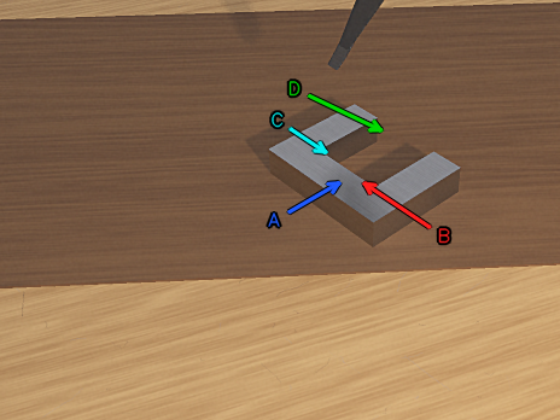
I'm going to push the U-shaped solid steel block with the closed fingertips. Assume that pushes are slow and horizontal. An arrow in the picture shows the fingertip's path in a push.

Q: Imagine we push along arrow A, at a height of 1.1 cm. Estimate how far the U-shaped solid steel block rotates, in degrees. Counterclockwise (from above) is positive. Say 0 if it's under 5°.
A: 0

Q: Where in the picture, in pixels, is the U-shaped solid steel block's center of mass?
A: (355, 174)

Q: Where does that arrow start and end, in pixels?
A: From (289, 211) to (338, 183)
